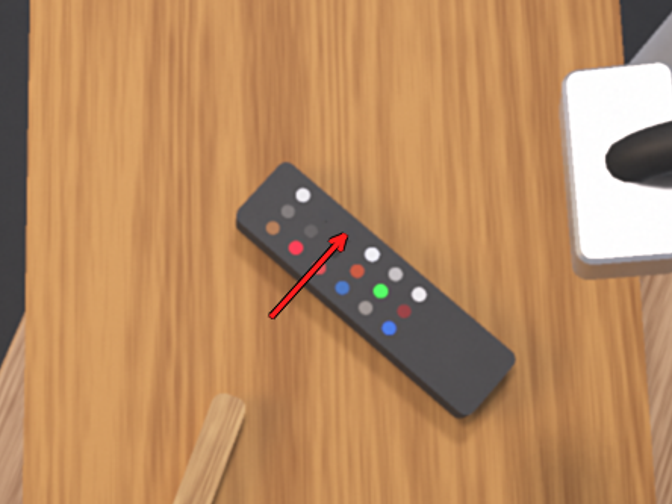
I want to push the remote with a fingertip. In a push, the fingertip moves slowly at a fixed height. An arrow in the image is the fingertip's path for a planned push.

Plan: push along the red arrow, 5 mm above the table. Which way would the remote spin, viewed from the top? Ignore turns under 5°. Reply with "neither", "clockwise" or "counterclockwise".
clockwise
